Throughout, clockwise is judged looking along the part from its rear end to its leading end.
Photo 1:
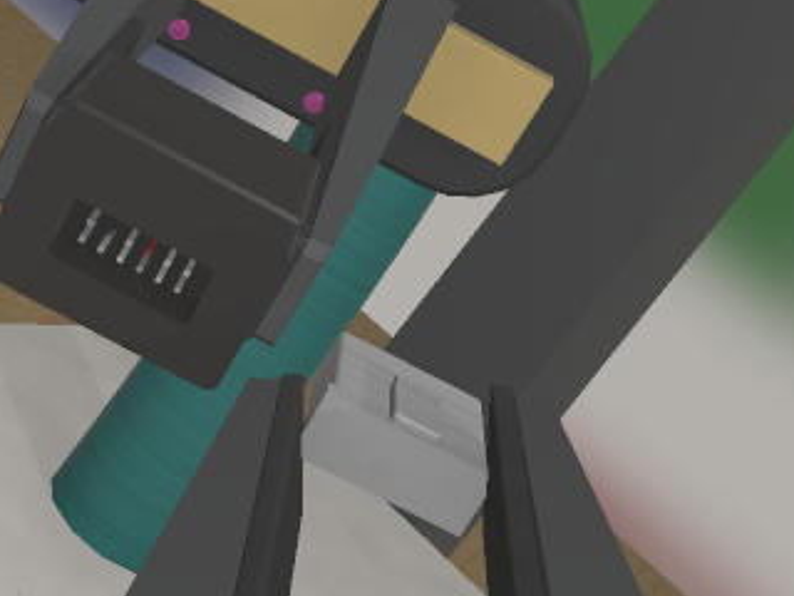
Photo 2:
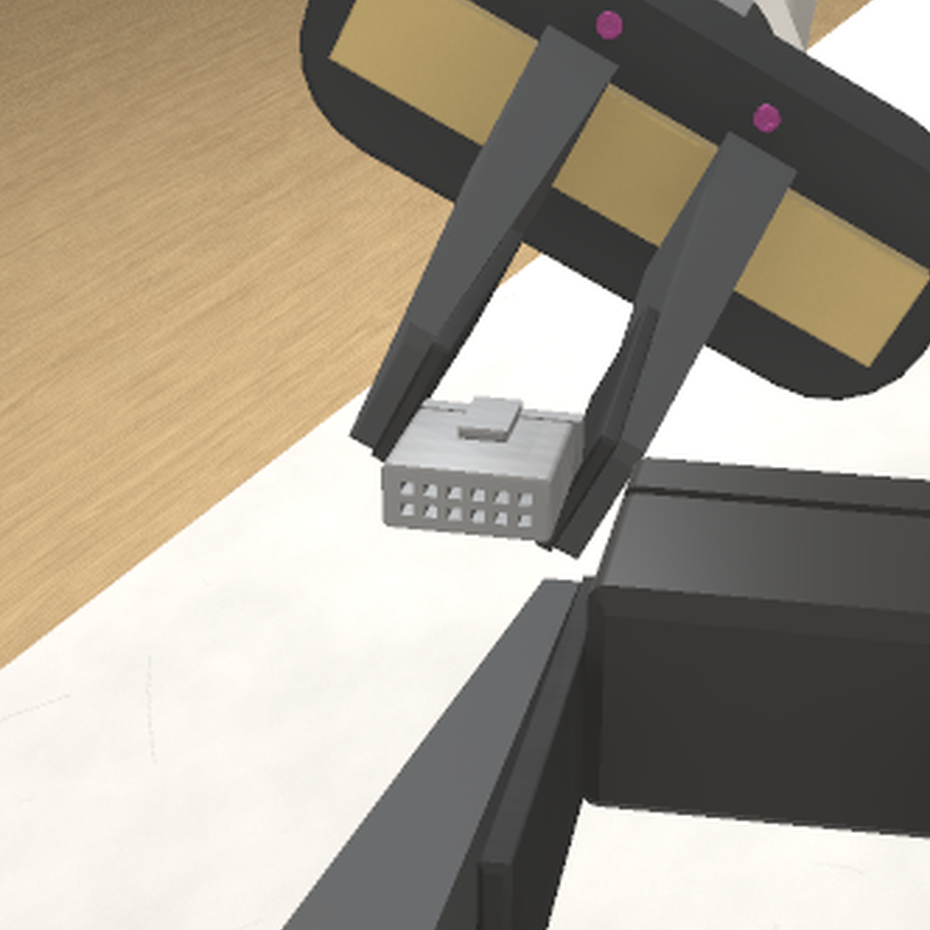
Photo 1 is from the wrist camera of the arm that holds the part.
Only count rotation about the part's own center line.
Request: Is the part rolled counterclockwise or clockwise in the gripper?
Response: clockwise
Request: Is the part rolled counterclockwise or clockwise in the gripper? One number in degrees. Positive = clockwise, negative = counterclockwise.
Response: 26
